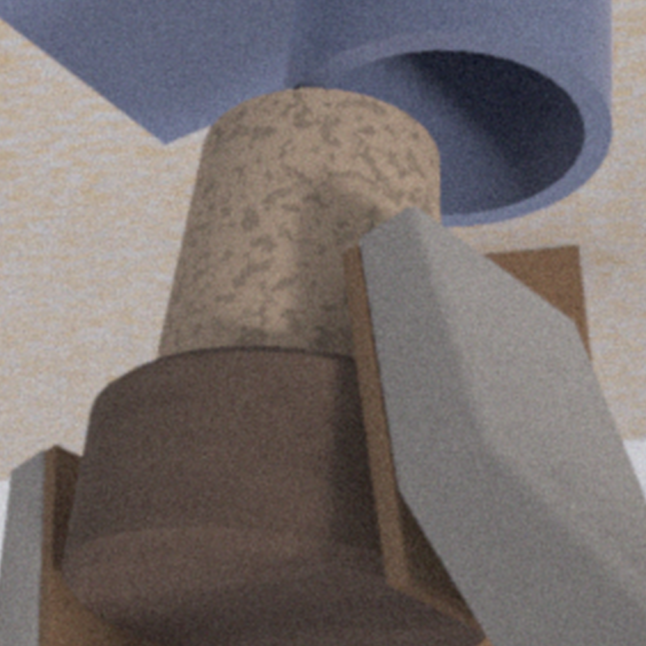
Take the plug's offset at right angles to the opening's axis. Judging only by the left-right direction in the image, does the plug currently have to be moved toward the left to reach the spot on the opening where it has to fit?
No

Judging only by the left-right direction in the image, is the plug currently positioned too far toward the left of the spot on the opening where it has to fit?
Yes

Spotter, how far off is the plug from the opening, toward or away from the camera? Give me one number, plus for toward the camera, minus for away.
-1.9 mm

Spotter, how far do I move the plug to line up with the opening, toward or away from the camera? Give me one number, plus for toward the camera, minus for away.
+1.9 mm
